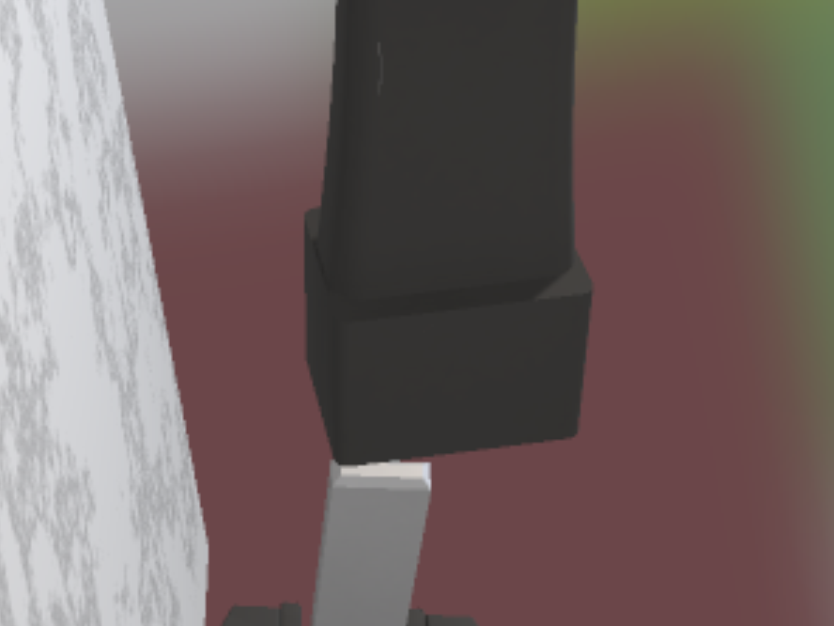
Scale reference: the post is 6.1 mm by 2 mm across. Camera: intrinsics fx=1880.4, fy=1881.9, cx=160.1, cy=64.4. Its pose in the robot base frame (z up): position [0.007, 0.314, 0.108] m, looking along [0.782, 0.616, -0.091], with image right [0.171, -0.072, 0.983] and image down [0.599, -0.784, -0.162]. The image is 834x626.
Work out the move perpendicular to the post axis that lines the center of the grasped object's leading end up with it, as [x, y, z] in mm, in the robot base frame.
[0.4, 4.0, -1.5]

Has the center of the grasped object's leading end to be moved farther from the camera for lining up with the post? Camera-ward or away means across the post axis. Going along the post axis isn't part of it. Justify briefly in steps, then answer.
Leading end at (437, 395), post at (381, 469)
Gap along the axis ≈ 12.5 mm
Pushed straight on, it lands at (414, 523)
Its miss has a component of 46.4 px closer to the camera
Scale that way ≈ 13.56 px/mm
Offset = 46.4 / 13.56 = 3.4 mm
Answer: Yes

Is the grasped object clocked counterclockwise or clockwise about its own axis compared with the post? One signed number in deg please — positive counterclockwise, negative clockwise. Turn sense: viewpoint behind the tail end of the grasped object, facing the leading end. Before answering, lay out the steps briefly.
Across its leading end, its midline runs from (319, 410) to (555, 380)
Matched to the post, that would run from (316, 397) to (559, 394)
So it's rolled about 9° counterclockwise
Answer: +9

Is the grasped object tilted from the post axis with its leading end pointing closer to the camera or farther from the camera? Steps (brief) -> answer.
Leading end at (437, 395)
20 mm back along its center line: (451, 105)
If it were straight, that would be at (483, 142)
The difference has a component of 34.5 px farther from the camera
At about 13.86 px/mm, that's 34.5 / 13.86 = 2.5 mm
Its tail end leans asin(2.5 / 20) = 7° that way, so its leading end points closer to the camera
Answer: Closer

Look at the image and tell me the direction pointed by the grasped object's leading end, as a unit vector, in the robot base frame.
[0.94, -0.31, -0.14]

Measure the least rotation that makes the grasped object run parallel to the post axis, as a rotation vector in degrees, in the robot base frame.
[2, 3, 8]

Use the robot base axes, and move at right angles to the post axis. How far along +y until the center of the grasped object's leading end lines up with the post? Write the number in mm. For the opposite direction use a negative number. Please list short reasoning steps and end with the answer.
Move right ≈ -2.5 mm, along [0.14, -0.30, 0.95]
Move farther from the camera ≈ 3.4 mm, along [0.21, 0.94, 0.26]
y: -2.5 × -0.3 + 3.4 × 0.94 = 3.9 mm
Answer: +3.9

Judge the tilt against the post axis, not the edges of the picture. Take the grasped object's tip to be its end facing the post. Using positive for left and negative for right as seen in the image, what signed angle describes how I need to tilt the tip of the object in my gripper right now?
5°

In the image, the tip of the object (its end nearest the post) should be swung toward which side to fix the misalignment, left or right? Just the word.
left

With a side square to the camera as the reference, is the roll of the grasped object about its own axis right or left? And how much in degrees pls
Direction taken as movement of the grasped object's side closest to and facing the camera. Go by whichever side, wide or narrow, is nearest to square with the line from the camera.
Right, 16°

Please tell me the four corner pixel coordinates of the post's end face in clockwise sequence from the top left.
(340, 461), (422, 464), (423, 478), (340, 475)
